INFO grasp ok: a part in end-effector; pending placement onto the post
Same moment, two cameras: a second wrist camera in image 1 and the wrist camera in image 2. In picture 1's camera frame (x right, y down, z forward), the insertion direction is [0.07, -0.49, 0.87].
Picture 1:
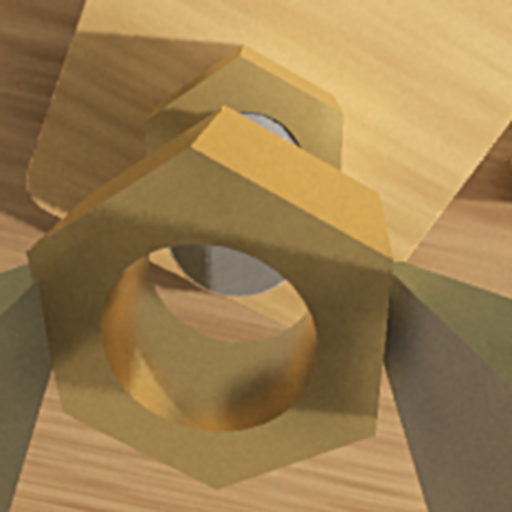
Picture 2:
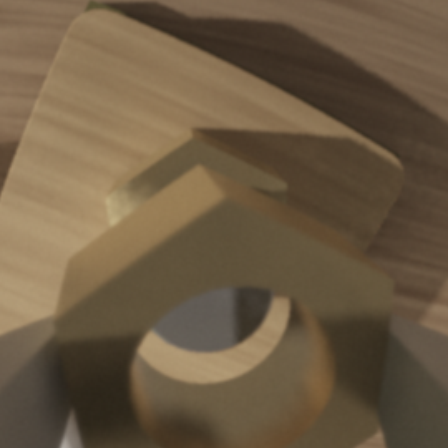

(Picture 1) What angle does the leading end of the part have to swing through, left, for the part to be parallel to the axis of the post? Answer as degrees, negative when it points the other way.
6
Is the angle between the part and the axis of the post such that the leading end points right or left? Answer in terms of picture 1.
Right
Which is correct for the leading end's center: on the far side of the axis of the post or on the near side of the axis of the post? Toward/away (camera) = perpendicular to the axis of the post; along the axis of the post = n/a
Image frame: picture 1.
Far side
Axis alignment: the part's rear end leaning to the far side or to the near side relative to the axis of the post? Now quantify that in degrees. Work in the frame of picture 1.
1 degree to the far side
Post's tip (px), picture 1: [236, 234]
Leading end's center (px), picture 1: [233, 268]
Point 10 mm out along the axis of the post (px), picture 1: [233, 261]
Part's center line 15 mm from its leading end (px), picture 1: [214, 322]
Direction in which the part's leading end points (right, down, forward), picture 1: [0.17, -0.49, 0.86]
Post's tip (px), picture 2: [206, 294]
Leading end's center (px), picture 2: [209, 312]
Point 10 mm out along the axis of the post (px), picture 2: [209, 320]
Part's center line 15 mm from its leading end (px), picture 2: [227, 362]
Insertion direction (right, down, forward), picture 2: [-0.07, -0.49, 0.87]
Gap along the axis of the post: 9.7 mm
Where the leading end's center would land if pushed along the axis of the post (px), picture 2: [206, 287]
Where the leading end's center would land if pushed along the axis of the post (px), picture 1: [236, 241]
